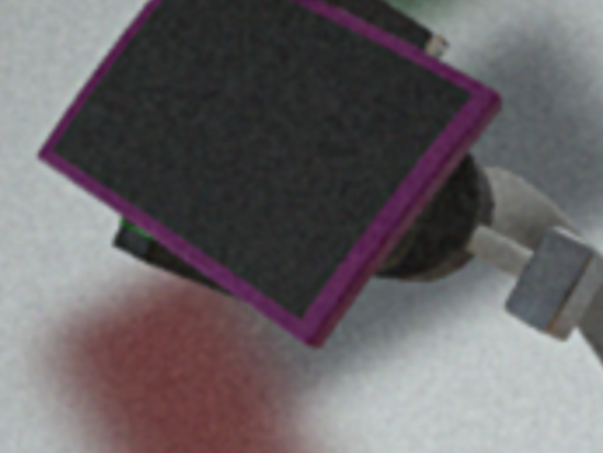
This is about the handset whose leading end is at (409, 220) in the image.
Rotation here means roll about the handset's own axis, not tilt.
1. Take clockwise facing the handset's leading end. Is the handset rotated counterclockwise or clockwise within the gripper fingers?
clockwise

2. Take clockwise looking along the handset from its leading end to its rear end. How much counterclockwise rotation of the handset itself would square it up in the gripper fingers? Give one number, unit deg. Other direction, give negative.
10

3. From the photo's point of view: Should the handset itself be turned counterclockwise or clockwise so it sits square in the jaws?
counterclockwise

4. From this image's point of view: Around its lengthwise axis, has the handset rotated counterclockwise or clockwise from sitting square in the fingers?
clockwise
